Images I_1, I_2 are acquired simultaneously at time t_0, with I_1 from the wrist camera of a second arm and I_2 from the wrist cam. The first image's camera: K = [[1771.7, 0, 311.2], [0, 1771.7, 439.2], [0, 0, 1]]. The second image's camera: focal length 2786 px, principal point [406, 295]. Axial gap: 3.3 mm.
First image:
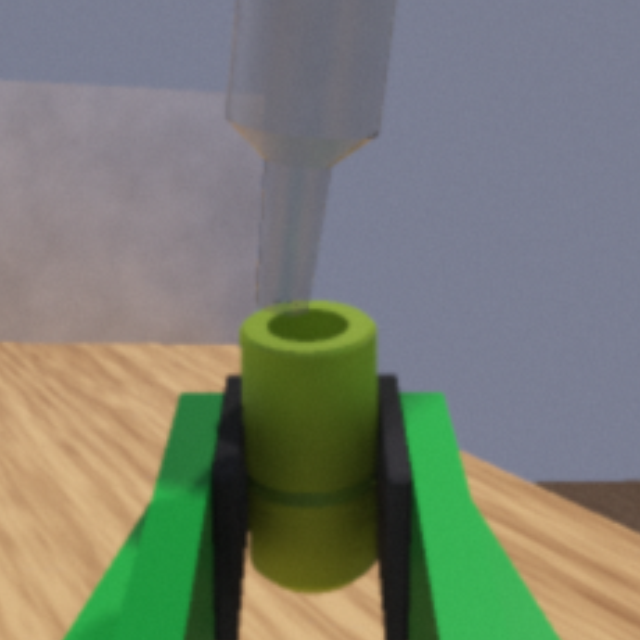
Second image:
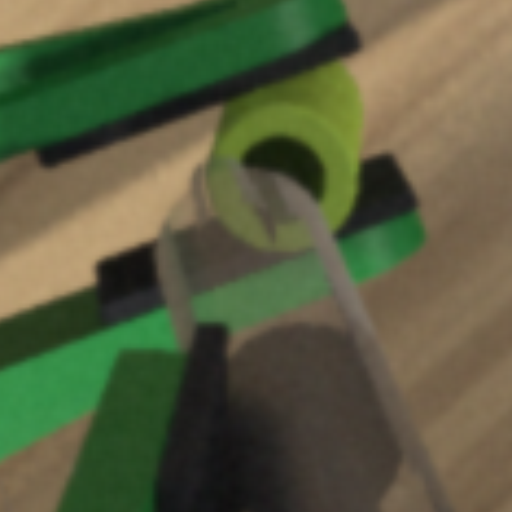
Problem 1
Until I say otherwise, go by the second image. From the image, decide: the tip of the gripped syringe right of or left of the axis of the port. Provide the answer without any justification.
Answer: left
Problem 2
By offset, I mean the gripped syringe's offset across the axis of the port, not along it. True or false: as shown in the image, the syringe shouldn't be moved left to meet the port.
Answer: True
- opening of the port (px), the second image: [280, 180]
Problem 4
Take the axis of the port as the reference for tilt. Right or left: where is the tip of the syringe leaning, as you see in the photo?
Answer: left
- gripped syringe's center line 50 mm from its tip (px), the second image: [316, 459]
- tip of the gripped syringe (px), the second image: [219, 183]
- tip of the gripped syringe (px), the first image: [281, 307]
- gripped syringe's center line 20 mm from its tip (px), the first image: [309, 60]
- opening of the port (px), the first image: [307, 325]
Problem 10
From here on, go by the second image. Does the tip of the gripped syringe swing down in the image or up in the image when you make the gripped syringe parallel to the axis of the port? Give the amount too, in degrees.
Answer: down, 5°
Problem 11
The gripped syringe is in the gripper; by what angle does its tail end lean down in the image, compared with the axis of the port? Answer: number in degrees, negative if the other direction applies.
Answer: 5
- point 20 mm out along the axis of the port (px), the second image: [266, 252]
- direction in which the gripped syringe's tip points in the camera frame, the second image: [-0.18, -0.36, 0.92]
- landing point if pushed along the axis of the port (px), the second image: [222, 172]
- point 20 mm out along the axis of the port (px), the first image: [301, 93]
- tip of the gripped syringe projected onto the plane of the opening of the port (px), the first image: [283, 345]
